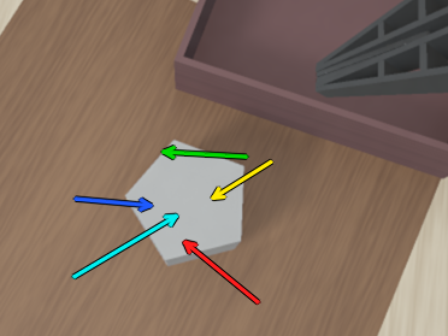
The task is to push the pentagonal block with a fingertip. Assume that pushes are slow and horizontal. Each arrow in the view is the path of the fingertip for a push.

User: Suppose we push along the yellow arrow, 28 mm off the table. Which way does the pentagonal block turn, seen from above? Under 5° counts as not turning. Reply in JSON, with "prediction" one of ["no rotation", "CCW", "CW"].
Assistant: {"prediction": "no rotation"}
